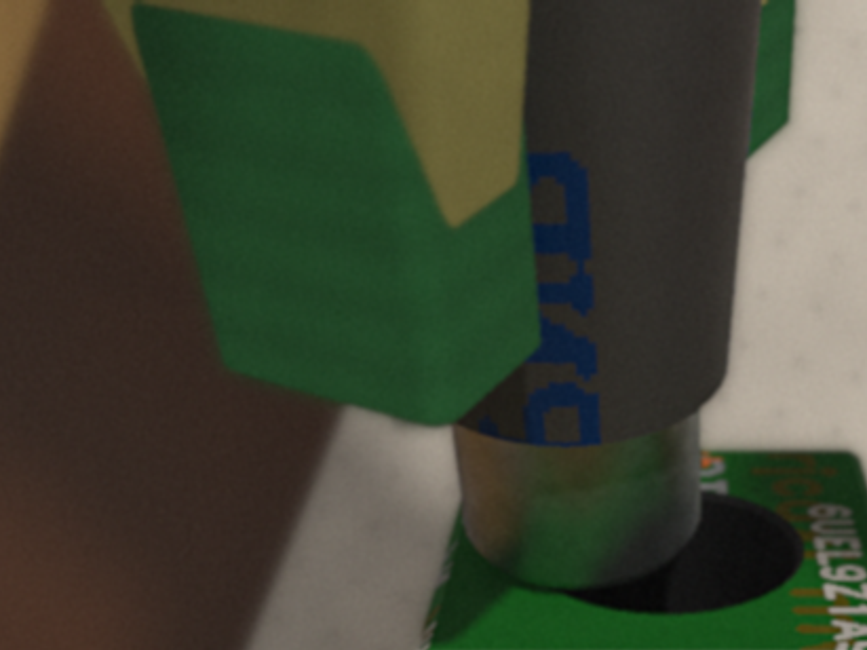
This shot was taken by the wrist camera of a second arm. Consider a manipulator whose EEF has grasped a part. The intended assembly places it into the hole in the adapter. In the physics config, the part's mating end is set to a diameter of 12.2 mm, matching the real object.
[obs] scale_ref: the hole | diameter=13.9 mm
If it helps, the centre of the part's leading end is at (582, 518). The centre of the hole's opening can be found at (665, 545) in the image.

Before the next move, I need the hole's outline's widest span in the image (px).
265
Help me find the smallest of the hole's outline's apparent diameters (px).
121
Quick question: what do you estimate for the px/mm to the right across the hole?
19.1
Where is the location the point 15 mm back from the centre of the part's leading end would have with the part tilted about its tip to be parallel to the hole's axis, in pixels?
(570, 213)
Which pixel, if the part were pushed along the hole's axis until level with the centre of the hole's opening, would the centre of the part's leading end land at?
(583, 545)
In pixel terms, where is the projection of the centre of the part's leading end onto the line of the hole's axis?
(665, 518)
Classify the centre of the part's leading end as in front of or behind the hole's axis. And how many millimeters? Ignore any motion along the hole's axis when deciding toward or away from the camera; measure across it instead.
0 mm
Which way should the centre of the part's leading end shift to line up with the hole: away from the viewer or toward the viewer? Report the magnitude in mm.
0 mm
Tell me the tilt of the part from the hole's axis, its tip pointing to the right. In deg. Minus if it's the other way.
1
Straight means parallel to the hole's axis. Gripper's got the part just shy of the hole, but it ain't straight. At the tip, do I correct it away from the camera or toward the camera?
Toward
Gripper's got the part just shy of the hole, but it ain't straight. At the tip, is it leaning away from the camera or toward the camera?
Away
